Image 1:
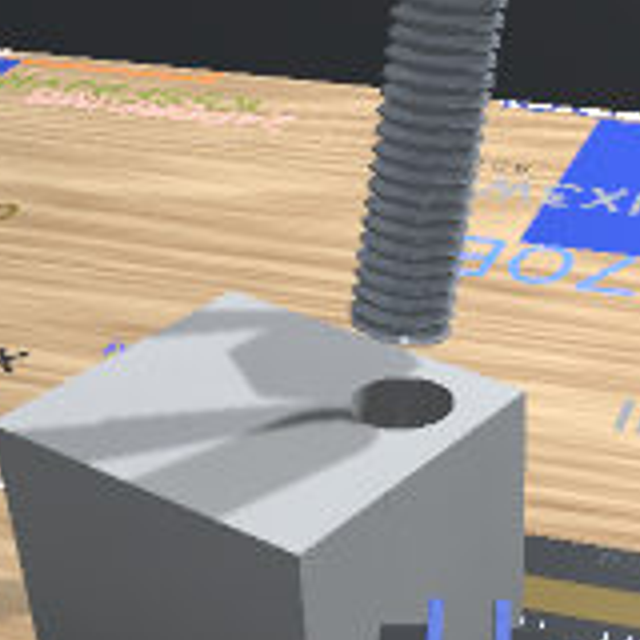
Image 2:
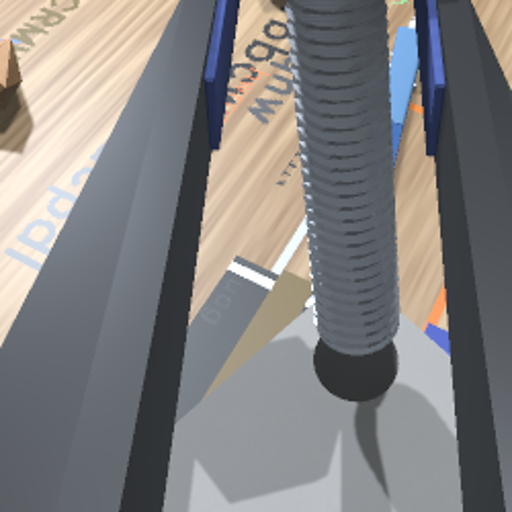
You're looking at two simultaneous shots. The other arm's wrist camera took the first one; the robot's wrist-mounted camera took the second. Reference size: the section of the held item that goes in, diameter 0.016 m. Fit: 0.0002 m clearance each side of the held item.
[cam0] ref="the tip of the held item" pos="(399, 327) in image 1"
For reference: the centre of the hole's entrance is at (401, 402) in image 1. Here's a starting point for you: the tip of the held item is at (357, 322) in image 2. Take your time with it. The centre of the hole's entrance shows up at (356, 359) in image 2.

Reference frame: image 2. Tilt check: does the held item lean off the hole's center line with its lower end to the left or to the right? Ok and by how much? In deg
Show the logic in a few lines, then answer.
Lower end at (357, 322)
50 mm back along its center line: (342, 99)
If it were straight, that would be at (370, 140)
The difference has a component of 31.9 px to the left
At about 6.37 px/mm, that's 31.9 / 6.37 = 5.0 mm
Its back end leans asin(5.0 / 50) = 6° that way, so its lower end points to the right
So: 6 deg right
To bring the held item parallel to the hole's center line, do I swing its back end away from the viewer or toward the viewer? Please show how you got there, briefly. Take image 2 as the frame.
Lower end at (357, 322)
50 mm back along its center line: (342, 99)
If it were straight, that would be at (370, 140)
The difference has a component of 43.9 px away from the viewer
At about 4.79 px/mm, that's 43.9 / 4.79 = 9.2 mm
Its back end leans asin(9.2 / 50) = 11° that way, so its lower end points toward the viewer
So: Toward
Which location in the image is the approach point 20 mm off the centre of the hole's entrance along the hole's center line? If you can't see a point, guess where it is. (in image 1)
(397, 284)
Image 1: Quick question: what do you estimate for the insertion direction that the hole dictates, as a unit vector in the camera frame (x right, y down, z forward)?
[0.01, 0.79, 0.62]
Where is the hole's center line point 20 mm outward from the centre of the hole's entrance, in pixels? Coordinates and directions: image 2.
(360, 300)
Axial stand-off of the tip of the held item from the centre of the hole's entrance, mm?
12.8 mm
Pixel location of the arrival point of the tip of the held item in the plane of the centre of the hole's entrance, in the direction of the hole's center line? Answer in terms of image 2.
(355, 359)
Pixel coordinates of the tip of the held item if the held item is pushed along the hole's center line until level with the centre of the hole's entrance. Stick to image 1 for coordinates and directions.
(402, 402)
